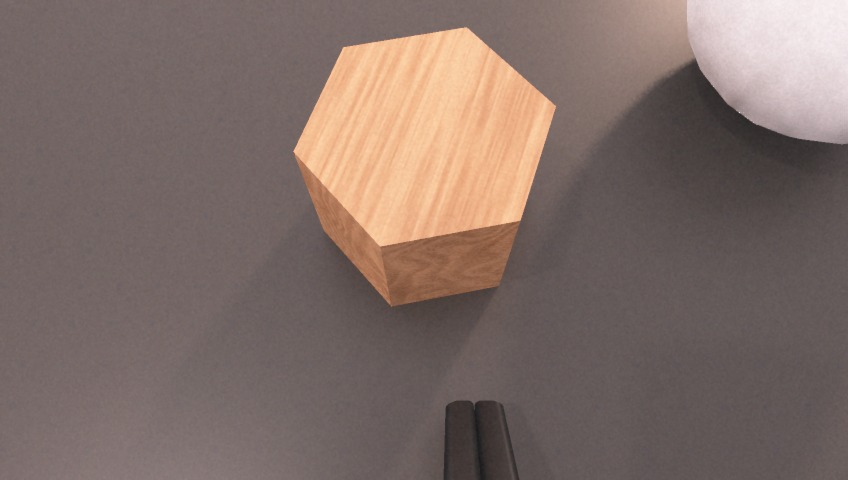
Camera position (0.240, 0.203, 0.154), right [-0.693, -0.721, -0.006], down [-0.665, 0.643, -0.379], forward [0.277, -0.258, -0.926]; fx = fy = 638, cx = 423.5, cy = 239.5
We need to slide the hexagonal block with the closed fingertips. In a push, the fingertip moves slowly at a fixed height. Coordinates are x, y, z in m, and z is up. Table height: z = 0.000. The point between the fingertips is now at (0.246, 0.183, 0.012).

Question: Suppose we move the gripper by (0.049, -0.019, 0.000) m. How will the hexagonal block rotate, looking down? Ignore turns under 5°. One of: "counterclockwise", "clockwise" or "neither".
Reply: clockwise
